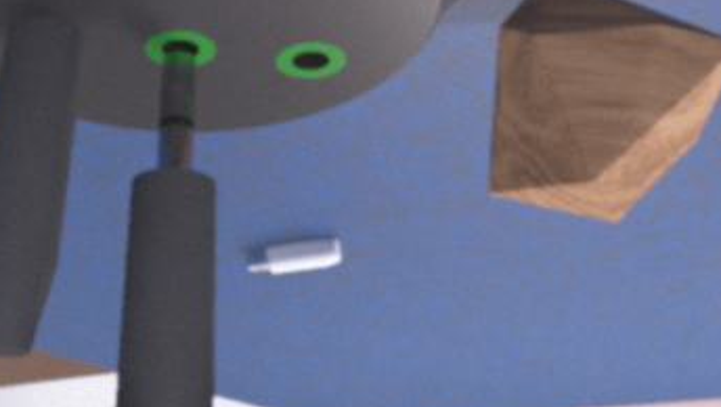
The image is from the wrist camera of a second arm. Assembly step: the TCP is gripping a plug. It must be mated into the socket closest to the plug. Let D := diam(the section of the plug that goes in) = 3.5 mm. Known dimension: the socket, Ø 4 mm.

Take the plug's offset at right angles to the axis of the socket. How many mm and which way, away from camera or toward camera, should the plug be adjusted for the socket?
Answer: 1.1 mm toward the camera.
